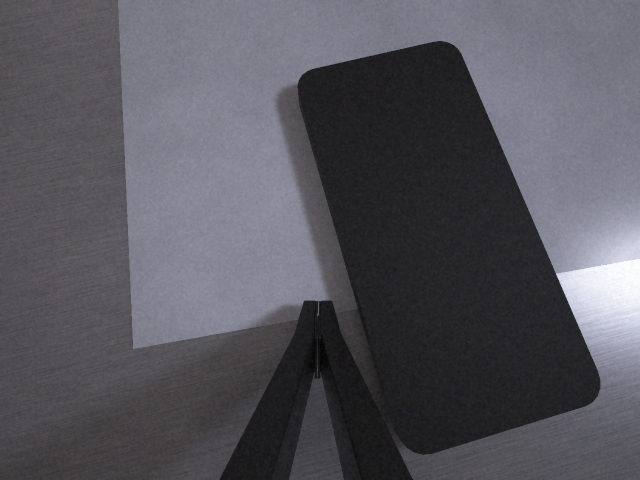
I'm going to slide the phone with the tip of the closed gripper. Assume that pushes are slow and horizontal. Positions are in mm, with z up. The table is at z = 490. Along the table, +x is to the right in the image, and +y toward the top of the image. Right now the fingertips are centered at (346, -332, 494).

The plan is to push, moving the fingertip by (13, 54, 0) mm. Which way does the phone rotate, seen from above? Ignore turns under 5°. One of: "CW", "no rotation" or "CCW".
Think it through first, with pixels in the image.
The push goes from (317, 318) to (348, 186).
In the image, it goes mostly up.
The center of mass is at (429, 221).
The push's line passes left of the center of mass.
Pushing up, left of the center of mass, turns it clockwise.
Answer: CW

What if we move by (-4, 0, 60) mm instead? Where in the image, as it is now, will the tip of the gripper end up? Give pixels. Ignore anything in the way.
(299, 317)
